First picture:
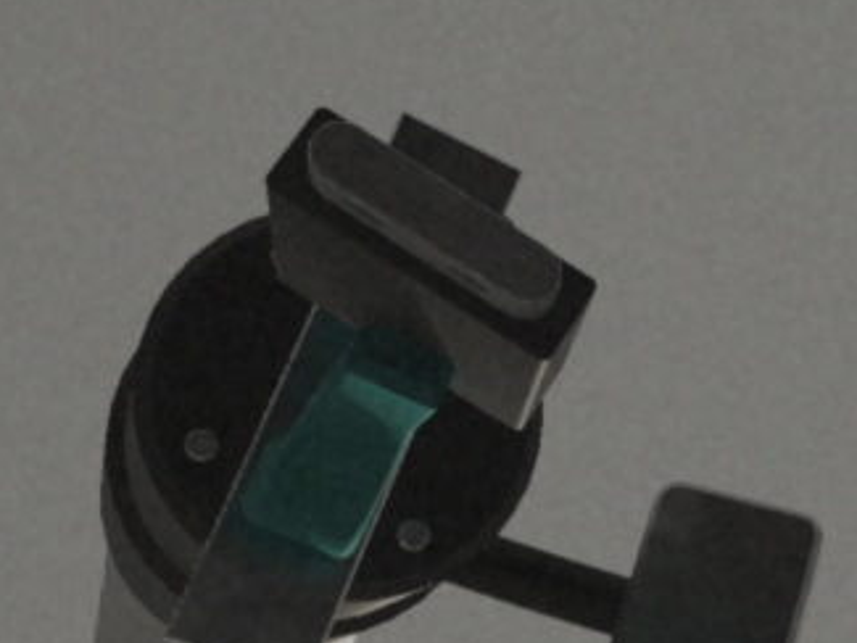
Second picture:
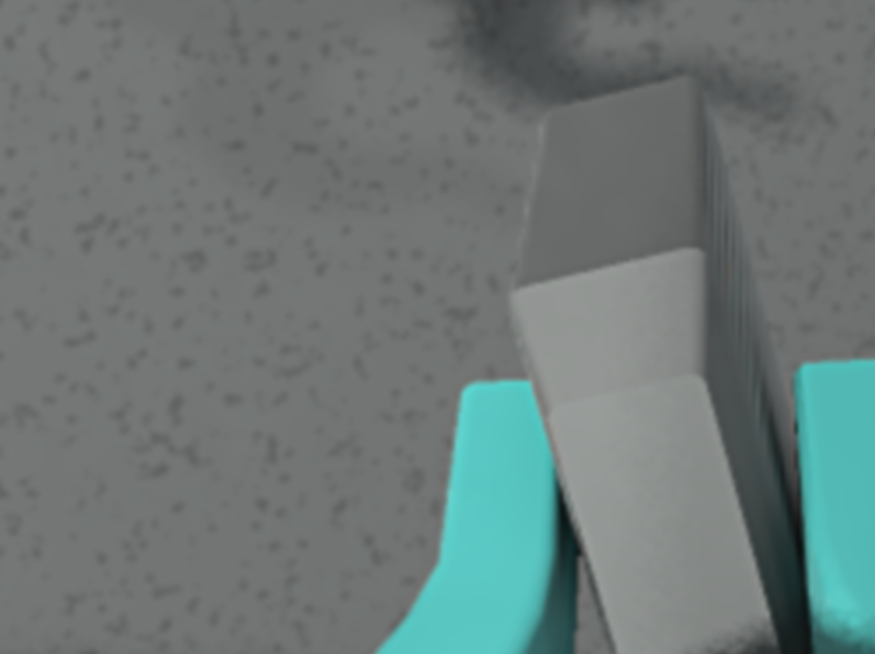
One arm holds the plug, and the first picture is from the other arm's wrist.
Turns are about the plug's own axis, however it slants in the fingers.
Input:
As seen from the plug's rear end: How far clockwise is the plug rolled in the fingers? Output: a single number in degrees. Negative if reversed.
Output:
-11

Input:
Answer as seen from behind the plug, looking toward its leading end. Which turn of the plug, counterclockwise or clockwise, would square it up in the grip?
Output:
Clockwise

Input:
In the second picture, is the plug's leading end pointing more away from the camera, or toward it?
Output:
Away

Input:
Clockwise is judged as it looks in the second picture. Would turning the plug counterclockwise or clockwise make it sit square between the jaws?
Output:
Clockwise
